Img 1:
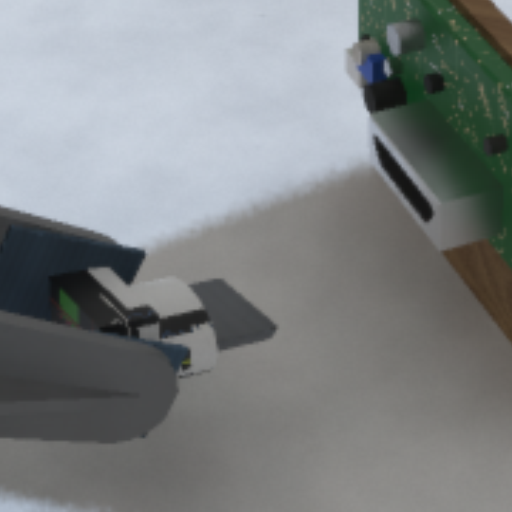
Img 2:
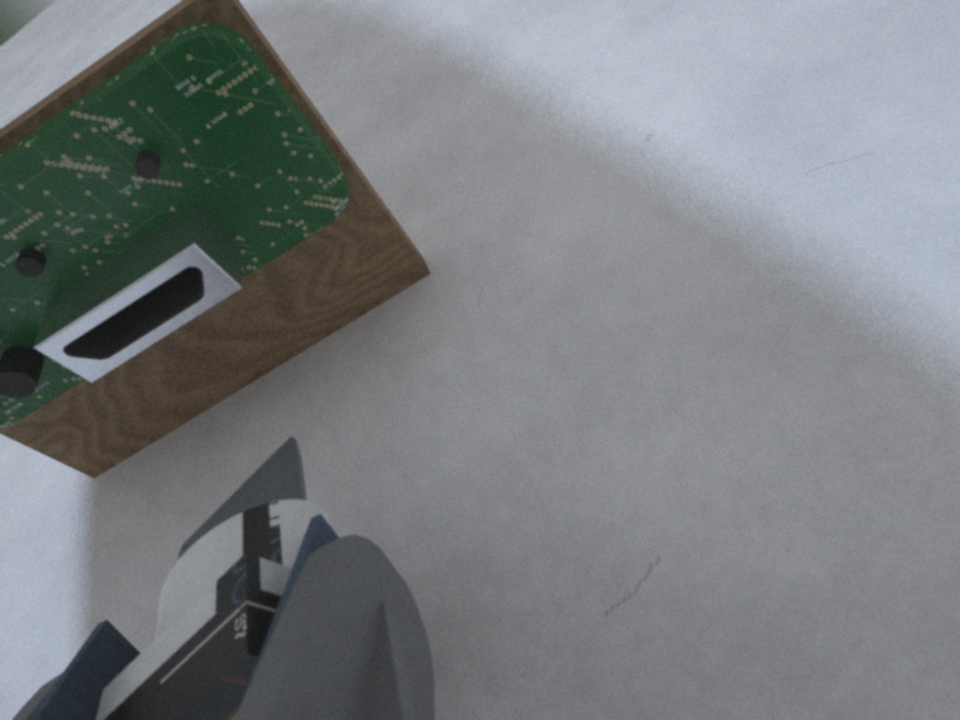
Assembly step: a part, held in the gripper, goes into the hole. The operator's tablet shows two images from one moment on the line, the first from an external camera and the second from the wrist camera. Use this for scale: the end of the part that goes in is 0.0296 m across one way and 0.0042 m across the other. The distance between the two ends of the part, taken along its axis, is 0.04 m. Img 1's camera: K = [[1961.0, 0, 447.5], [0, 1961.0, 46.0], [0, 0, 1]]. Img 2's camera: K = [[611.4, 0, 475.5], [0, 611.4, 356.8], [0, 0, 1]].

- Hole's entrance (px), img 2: (140, 318)
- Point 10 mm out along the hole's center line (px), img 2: (135, 352)
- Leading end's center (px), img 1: (249, 310)
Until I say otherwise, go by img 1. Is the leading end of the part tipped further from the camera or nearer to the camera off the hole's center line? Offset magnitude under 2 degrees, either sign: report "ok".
Further
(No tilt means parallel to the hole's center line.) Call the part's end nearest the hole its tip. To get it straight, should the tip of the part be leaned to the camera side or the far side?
Lean it 8° to the camera side.
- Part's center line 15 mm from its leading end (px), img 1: (185, 324)
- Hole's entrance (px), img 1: (402, 181)
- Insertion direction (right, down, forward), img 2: [-0.29, -0.66, 0.69]
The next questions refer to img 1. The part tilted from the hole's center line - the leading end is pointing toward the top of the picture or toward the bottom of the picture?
Down
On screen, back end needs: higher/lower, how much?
Lower, 3°
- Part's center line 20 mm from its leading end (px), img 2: (246, 600)
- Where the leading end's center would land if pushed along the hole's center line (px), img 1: (421, 261)
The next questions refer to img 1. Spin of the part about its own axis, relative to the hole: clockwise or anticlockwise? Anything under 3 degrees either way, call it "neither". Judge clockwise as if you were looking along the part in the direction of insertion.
Anticlockwise
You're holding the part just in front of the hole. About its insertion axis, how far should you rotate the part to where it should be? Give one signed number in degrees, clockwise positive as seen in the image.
+13°
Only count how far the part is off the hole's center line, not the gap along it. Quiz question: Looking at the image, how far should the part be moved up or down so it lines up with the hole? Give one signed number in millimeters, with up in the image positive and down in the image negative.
+18.5 mm
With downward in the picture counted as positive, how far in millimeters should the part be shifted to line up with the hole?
-18.5 mm
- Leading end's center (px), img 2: (245, 496)
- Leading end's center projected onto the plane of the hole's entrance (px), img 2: (238, 335)
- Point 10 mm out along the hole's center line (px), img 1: (361, 192)
